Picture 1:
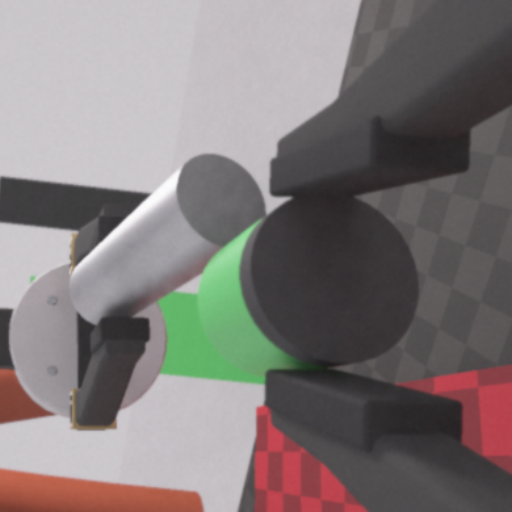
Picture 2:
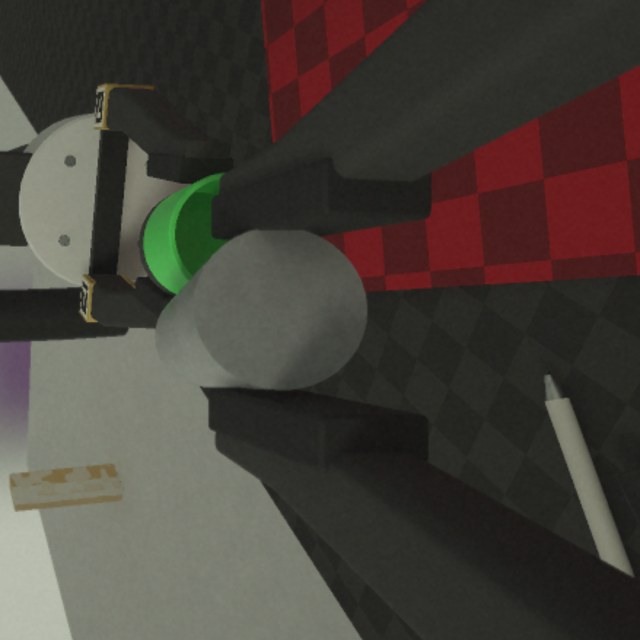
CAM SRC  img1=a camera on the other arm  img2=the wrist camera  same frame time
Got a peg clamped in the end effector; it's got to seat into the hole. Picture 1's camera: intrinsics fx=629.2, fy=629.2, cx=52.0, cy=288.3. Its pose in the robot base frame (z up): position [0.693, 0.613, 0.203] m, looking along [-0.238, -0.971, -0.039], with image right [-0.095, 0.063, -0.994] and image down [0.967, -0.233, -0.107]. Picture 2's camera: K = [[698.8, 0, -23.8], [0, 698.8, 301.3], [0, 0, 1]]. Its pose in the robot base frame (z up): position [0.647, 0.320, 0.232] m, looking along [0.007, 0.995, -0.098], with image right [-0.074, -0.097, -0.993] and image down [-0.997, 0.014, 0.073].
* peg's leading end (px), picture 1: [222, 199]
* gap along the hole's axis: 3.1 mm

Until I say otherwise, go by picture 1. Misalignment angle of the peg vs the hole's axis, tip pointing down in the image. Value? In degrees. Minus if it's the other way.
-6

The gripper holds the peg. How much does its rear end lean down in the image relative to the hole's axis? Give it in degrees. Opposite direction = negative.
6
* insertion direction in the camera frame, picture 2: [-0.04, 0.01, 1.00]

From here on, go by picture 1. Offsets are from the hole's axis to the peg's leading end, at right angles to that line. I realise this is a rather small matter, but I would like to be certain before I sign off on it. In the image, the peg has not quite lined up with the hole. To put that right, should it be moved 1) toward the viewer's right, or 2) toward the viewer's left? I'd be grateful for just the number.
1
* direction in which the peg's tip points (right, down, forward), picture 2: [0.17, 0.11, 0.98]
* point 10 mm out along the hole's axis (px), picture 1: [246, 314]

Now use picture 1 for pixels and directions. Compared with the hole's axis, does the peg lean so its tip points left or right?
right

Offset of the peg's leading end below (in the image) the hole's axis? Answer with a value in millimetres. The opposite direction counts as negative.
-25.1

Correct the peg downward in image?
Yes
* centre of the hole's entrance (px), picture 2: [231, 234]
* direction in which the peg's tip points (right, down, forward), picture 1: [0.32, -0.31, -0.89]
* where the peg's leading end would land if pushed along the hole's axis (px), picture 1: [227, 194]
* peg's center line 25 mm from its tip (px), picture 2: [224, 329]
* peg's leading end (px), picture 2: [205, 337]
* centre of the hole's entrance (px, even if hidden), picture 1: [266, 305]
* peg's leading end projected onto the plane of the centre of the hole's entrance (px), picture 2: [201, 336]
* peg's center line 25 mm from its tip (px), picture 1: [168, 241]
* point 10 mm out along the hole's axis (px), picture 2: [248, 230]
